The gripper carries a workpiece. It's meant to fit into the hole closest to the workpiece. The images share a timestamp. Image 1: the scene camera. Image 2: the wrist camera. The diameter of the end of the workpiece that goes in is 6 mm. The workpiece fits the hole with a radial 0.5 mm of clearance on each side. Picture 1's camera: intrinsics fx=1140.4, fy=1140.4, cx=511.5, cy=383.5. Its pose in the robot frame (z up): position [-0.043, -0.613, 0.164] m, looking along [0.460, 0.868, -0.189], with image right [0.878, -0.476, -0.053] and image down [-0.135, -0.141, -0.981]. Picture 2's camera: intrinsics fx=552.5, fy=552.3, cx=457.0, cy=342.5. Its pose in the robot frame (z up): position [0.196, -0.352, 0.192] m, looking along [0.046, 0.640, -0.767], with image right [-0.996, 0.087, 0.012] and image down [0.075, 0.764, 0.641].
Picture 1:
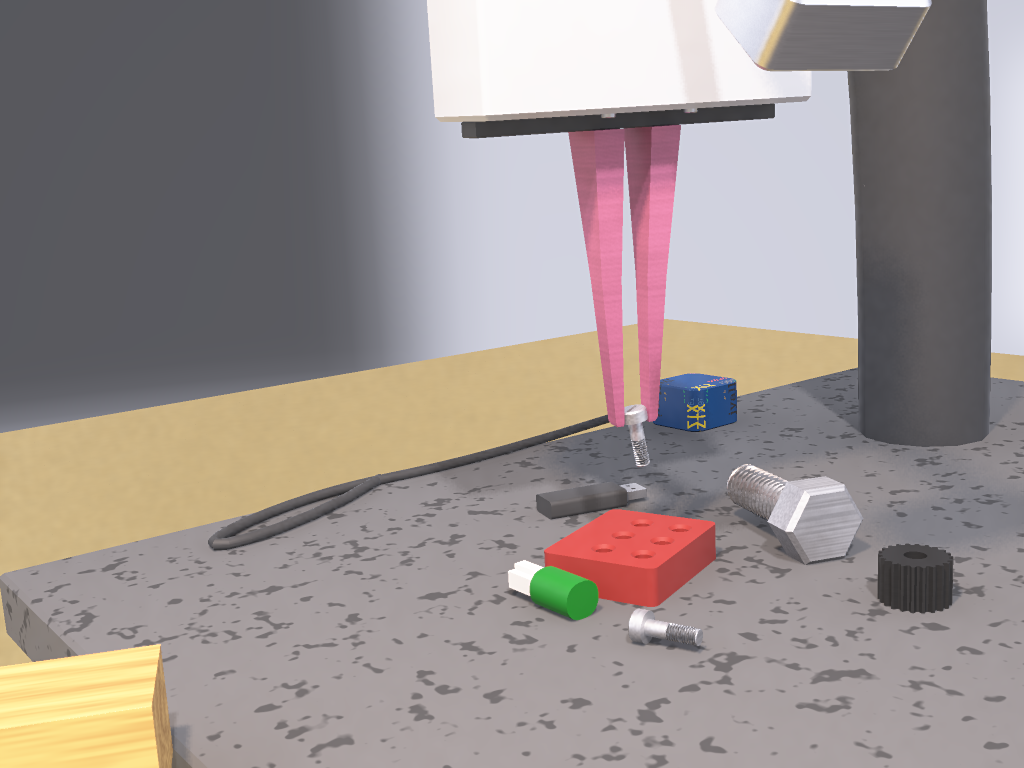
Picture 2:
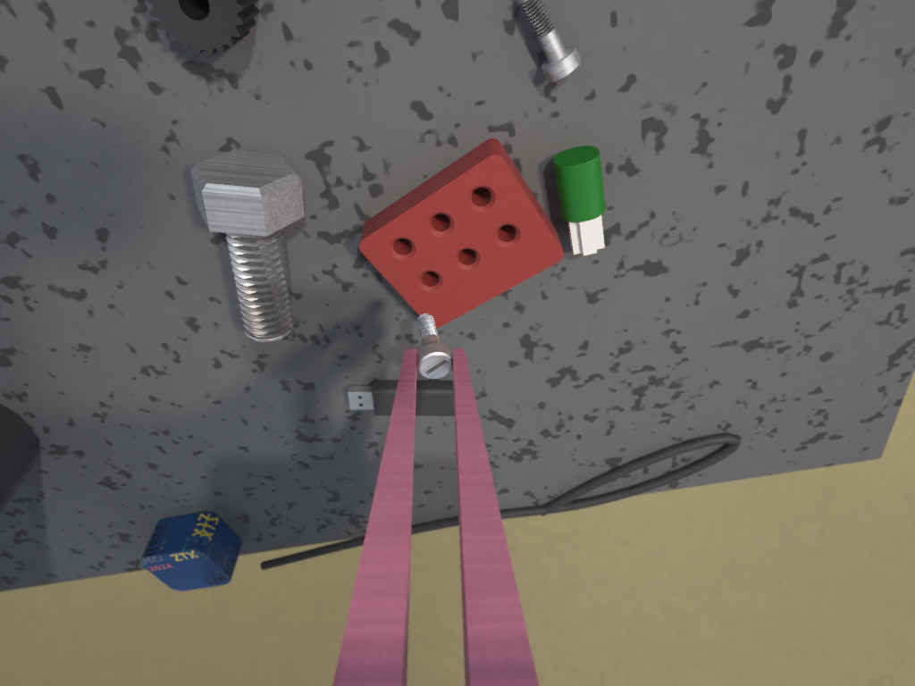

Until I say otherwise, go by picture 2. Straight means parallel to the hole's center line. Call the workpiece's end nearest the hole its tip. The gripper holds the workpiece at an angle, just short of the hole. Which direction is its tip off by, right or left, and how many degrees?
Left, 10 degrees
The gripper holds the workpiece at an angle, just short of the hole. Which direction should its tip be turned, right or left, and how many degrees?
Right, 10 degrees
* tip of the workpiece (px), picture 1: (643, 464)
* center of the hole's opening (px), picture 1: (642, 523)
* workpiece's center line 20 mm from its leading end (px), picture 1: (633, 418)
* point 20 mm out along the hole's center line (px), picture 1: (640, 476)
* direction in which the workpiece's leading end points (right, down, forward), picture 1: [0.21, 0.95, 0.24]
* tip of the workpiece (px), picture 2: (425, 320)
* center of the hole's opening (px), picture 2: (430, 281)
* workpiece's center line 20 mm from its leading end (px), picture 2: (434, 358)
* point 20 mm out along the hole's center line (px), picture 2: (428, 312)
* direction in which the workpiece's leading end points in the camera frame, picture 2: [-0.18, -0.64, 0.75]
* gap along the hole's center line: 25.3 mm
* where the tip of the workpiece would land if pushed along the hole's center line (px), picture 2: (427, 279)
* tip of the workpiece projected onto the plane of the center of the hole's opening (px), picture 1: (644, 523)
